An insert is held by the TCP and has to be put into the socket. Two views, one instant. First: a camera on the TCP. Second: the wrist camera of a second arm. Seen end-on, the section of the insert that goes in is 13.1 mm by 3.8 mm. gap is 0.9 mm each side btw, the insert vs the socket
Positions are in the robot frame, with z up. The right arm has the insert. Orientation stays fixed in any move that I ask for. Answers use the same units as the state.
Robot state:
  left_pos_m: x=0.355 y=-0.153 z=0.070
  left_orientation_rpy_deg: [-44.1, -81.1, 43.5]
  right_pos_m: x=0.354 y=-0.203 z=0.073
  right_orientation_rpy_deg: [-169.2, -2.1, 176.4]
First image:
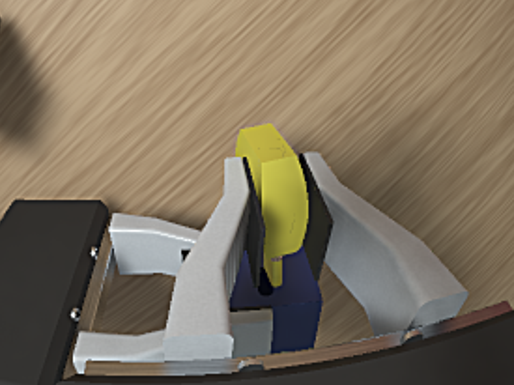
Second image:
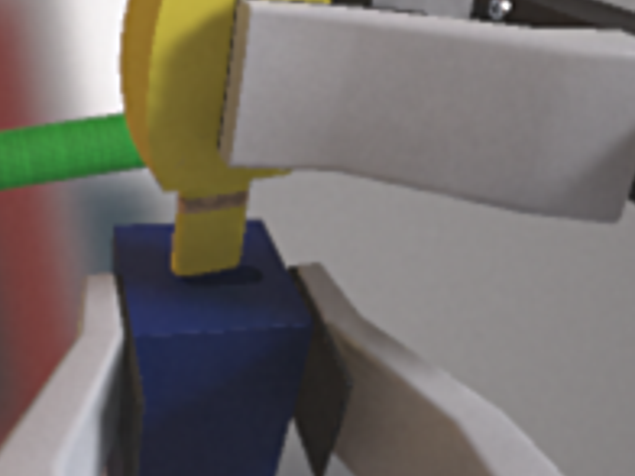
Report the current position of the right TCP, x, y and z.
x=0.354 y=-0.203 z=0.073
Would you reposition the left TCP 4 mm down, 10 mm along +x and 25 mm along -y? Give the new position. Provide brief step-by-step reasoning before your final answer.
Now at x=0.355 y=-0.153 z=0.070
Move by x=0.010 y=-0.025 z=-0.004
x: 0.355 + 0.010 = 0.365
y: -0.153 - 0.025 = -0.178
z: 0.070 - 0.004 = 0.066
So: x=0.365 y=-0.178 z=0.066
